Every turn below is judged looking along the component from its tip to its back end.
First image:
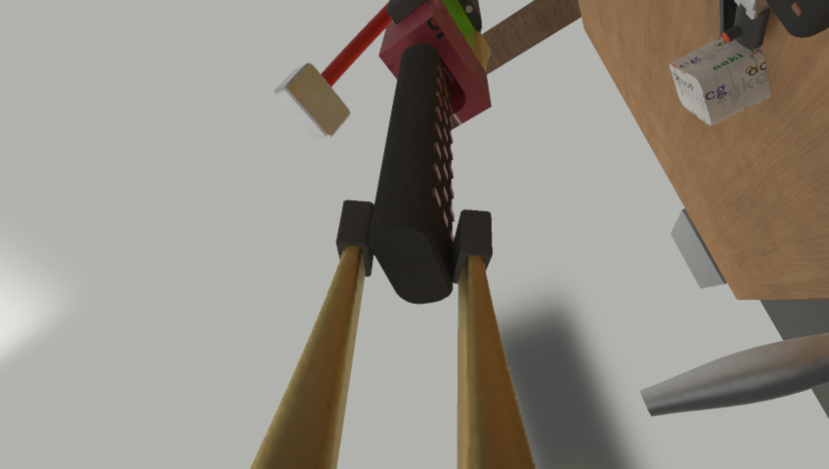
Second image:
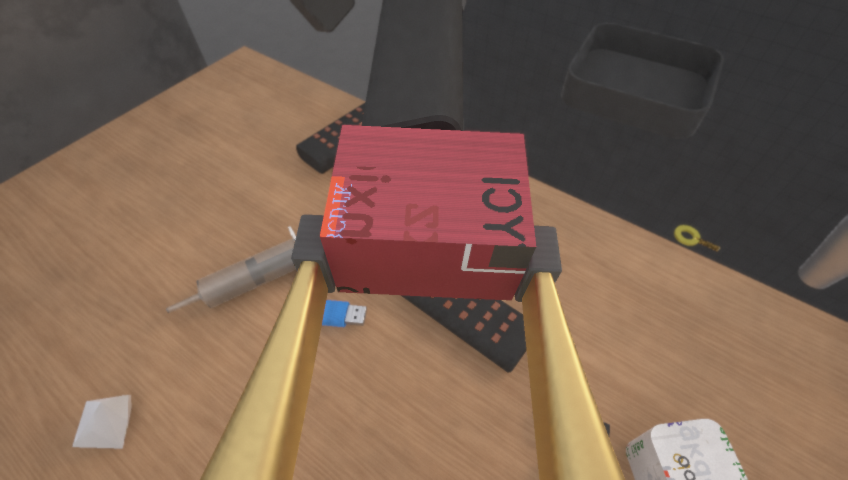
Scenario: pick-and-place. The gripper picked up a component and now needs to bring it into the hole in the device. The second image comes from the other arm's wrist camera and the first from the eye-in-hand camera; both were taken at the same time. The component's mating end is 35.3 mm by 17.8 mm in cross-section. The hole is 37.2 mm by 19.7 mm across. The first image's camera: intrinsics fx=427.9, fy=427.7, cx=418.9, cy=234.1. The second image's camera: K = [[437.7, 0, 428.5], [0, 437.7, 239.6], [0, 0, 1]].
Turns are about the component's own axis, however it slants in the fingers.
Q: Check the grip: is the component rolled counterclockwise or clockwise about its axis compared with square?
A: Clockwise
